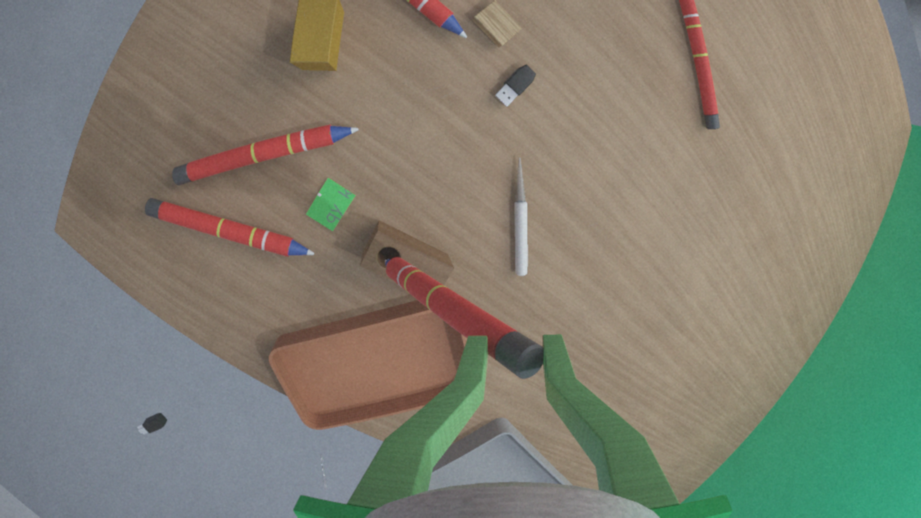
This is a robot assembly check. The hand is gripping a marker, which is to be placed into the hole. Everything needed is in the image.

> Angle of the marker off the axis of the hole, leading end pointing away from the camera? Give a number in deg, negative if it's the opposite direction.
4
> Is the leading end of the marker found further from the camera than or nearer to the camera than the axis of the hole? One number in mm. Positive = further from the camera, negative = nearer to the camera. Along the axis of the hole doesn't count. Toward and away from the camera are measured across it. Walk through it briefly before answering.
Leading end at x=385, y=260, hole at x=388, y=258
Gap along the axis ≈ 2.8 mm
Pushed straight in, it lands at x=385, y=259
Its miss has a component of 1.4 px further from the camera
Scale that way ≈ 1.38 px/mm
Offset = 1.4 / 1.38 = 1.0 mm
So: 1.0
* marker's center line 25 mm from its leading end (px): x=400, y=271
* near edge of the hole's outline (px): x=388, y=247
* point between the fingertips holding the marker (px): x=514, y=345
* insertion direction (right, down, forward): [-0.18, -0.34, 0.92]
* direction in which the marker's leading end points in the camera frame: [-0.52, -0.25, 0.81]
